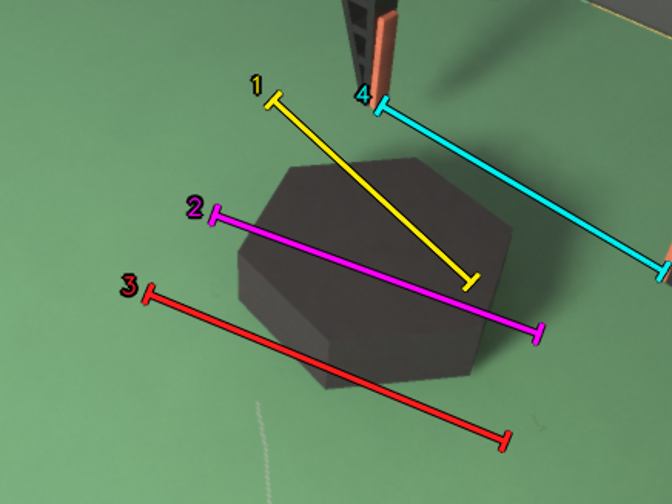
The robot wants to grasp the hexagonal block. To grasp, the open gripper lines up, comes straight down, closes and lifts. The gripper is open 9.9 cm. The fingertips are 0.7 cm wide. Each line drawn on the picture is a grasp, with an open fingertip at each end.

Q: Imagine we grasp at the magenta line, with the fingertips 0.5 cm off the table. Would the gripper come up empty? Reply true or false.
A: false
